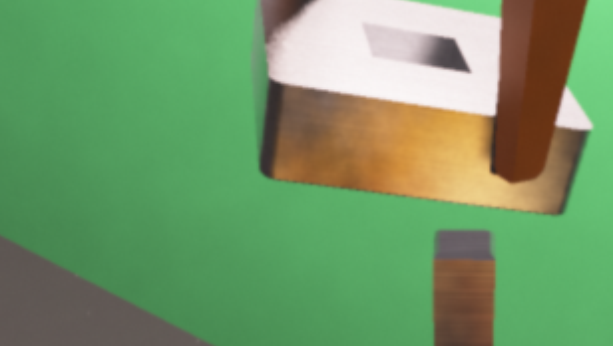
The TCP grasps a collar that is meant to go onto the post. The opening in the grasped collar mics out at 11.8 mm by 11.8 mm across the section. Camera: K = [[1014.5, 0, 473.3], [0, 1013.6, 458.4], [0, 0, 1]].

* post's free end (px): (464, 240)
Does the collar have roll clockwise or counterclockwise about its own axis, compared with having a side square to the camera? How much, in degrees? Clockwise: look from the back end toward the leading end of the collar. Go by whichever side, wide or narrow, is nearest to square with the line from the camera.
12.1° counterclockwise
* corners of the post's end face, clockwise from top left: (439, 229), (489, 230), (490, 252), (438, 252)
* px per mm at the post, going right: 7.8
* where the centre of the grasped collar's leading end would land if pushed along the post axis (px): (401, 223)
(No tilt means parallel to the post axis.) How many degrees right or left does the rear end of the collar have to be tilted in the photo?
12.0° left.
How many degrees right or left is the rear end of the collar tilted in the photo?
12.0° right.
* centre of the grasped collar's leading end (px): (399, 133)
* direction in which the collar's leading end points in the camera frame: [-0.23, 0.76, 0.62]
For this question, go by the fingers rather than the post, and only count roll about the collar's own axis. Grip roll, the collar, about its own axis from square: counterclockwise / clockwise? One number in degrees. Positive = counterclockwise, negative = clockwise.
-24.4
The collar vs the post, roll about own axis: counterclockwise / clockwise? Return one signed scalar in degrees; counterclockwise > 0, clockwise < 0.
11.3
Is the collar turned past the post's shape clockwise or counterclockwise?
counterclockwise
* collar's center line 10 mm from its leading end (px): (414, 52)
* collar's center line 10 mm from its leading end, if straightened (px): (397, 50)
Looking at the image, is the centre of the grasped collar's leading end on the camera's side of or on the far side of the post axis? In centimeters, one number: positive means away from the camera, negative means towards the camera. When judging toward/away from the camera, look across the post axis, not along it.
0.51
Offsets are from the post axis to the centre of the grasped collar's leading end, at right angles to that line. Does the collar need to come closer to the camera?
Yes.
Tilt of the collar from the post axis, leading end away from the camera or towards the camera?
away
